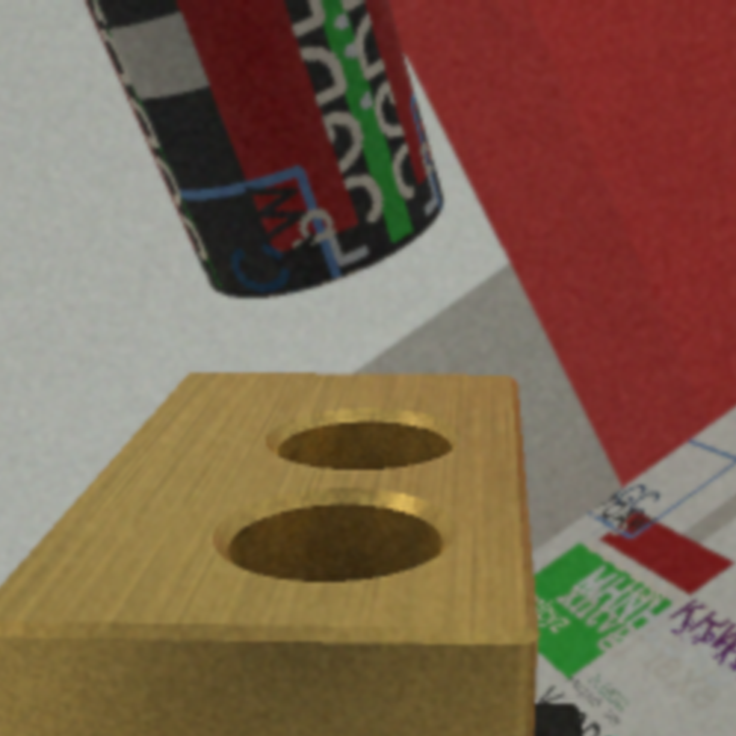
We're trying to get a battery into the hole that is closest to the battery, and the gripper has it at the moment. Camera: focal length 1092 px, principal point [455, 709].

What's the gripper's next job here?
Swing the battery's tail end 17.2° right and 9.5° farther from the camera, pivoting on its leading end. Shift the battery 9.5 mm farther from the camera. Then push it straight in.
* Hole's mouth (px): [335, 530]
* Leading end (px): [326, 242]
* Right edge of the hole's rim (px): [442, 526]
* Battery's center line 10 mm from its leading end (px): [274, 96]
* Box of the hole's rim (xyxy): [227, 492, 442, 575]
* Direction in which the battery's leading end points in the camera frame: [0.27, 0.70, 0.66]
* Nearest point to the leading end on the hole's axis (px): [317, 223]
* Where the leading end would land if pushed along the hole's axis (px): [344, 573]
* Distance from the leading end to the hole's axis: 9.6 mm
